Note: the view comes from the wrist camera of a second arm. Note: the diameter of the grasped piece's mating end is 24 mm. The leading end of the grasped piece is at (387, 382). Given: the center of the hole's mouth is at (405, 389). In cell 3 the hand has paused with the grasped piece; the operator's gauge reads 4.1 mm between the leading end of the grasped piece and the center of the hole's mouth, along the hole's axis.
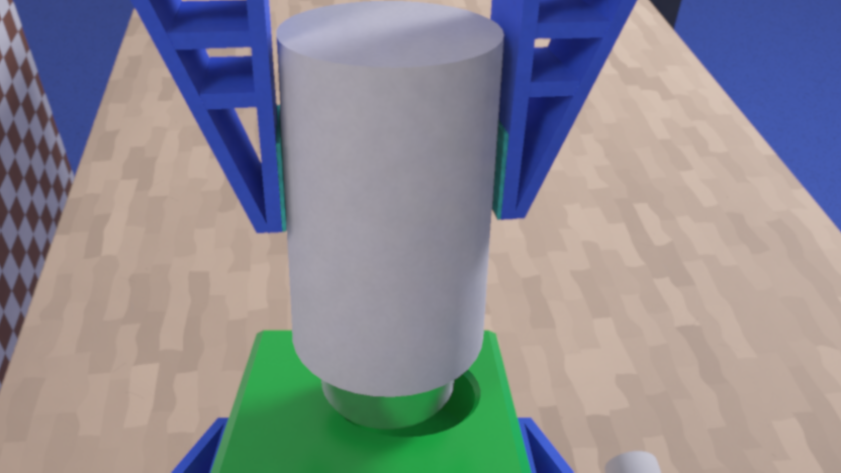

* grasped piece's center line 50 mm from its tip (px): (389, 130)
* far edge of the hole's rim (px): (404, 351)
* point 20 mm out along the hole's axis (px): (405, 294)
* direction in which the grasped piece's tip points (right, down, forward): [-0.01, 0.86, 0.51]
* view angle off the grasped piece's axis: 47°
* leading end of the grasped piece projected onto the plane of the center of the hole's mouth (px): (387, 401)
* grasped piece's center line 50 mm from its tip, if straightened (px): (386, 113)
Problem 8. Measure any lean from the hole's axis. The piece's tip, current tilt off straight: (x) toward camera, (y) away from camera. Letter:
y
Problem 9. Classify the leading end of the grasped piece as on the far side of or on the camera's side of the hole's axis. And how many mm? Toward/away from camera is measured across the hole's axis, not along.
camera's side, 3.9 mm
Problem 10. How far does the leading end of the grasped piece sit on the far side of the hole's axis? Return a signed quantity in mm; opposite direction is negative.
-3.9
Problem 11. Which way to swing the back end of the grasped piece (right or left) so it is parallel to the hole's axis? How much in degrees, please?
left, 1°
